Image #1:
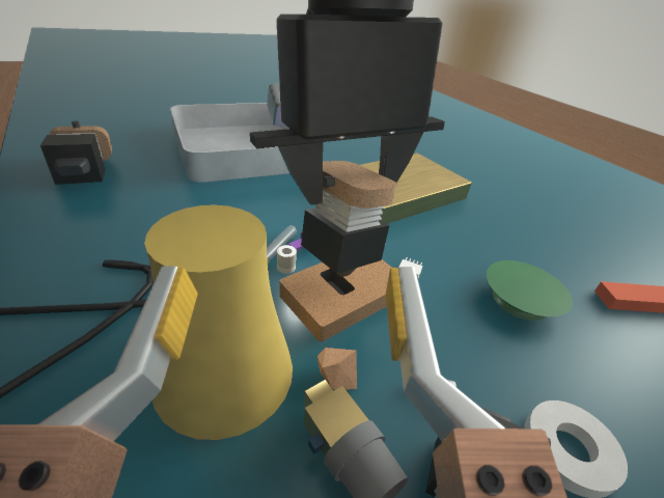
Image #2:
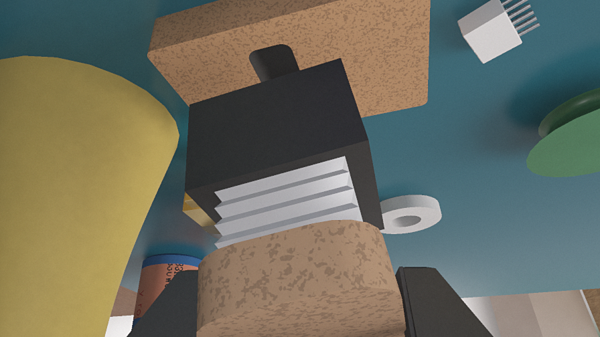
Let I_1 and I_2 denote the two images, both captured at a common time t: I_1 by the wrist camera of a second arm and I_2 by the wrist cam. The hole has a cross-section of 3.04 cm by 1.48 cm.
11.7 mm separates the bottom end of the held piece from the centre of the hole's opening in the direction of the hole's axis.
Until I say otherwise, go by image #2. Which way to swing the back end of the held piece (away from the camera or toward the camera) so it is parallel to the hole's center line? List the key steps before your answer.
If it were straight, the held piece would be seen about 50° from end-on
It's seen about 43° from end-on
Its back end leans 50 - 43 = 7° toward the camera, so its leading end points away from the camera
Final answer: away

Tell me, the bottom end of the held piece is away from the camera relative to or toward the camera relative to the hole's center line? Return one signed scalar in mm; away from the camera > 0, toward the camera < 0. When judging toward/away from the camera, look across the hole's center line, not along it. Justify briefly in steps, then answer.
Image #2: leading end at (281, 102), hole at (281, 79)
Image #1: leading end at (338, 269), hole at (337, 281)
Let g be the gap along the axis, d the offset away from image #2's camera, and s the offset to the right in image #2
s ≈ -0.2 mm
In image #2 it looks 7.7 mm out along the axis: 0.72 g + 0.69 d = 7.7
In image #1 it looks 9.3 mm out along the axis: 0.75 g - 0.59 d + 0.3 s = 9.3
Solving: g = 11.7 mm, d = -1.0 mm
Final answer: -1.0

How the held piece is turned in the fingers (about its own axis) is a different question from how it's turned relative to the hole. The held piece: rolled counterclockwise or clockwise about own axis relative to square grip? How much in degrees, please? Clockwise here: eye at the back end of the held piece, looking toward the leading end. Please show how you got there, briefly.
Across its leading end, its midline runs from (267, 107) to (296, 98)
Square in the fingers, that would run from (266, 104) to (296, 100)
So it's rolled about 14° counterclockwise
Final answer: counterclockwise, 14 degrees

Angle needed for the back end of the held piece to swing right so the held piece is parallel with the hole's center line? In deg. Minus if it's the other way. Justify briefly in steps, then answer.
Leading end at (281, 102)
50 mm back along its center line: (302, 234)
If it were straight, that would be at (285, 246)
The difference has a component of 17.4 px right
At about 3.8 px/mm, that's 17.4 / 3.8 = 4.6 mm
Its back end leans asin(4.6 / 50) = 5° that way, so its leading end points left
Final answer: -5
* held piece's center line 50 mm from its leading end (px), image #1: (348, 208)
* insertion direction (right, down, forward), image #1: [-0.10, 0.80, 0.60]
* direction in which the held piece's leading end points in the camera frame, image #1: [-0.14, 0.87, 0.47]
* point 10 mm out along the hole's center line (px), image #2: (281, 100)
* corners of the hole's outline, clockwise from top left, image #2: (245, 52), (288, 41), (311, 101), (275, 109)
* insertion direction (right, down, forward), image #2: [-0.05, -0.86, 0.50]
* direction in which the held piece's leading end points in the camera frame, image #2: [-0.14, -0.79, 0.60]
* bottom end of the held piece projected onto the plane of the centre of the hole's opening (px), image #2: (280, 77)
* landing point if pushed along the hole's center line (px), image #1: (336, 280)

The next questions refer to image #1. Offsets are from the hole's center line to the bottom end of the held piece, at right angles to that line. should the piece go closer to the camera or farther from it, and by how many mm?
closer to the camera, 0.8 mm

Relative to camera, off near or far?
Far

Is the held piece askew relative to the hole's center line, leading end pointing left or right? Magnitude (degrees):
left, 1 degree

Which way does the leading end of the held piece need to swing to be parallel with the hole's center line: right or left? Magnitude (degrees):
right, 1 degree
